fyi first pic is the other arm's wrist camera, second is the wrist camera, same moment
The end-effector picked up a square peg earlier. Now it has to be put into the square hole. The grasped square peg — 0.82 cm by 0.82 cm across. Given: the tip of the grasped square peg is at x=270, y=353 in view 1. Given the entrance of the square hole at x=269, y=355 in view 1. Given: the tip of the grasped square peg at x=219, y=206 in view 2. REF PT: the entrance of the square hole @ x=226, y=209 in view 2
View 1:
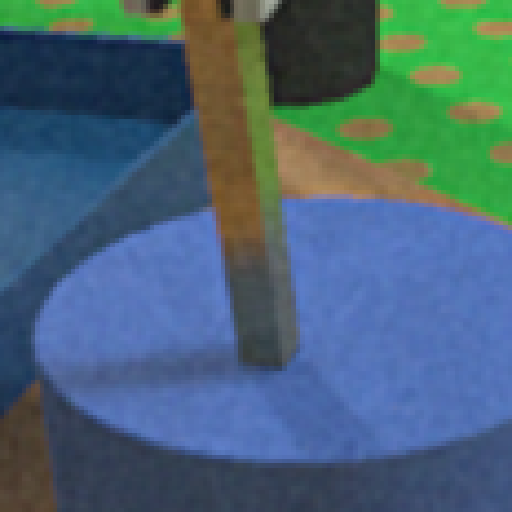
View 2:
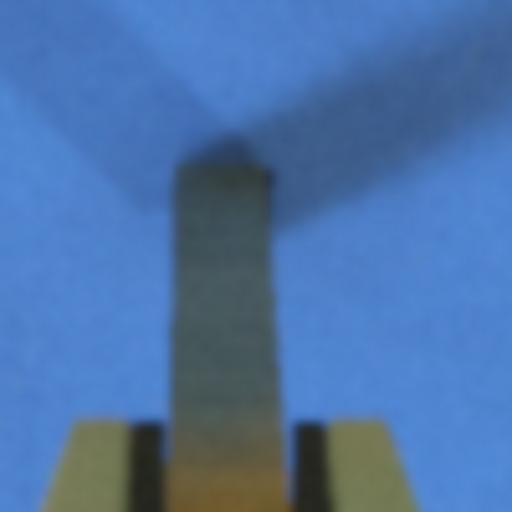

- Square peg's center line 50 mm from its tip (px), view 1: x=230, y=90
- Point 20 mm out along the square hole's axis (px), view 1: x=265, y=248
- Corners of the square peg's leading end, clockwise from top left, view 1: x=257, y=335, x=301, y=341, x=284, y=371, x=239, y=364
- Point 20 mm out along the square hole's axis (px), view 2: x=224, y=330
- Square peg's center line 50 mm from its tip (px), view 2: x=225, y=438
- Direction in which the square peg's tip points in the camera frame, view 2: [-0.01, -0.40, 0.91]
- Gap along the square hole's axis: 1 mm
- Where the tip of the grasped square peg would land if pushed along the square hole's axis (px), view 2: x=219, y=201
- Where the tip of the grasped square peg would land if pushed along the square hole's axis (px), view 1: x=270, y=357
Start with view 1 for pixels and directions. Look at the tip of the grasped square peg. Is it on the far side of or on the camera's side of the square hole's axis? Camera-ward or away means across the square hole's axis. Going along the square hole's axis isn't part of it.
Camera's side
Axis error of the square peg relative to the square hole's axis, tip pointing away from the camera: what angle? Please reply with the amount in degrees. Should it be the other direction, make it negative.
10
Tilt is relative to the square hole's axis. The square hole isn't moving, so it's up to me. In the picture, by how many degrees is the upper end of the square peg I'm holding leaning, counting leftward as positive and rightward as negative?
5°
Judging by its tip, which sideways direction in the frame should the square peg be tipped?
Left
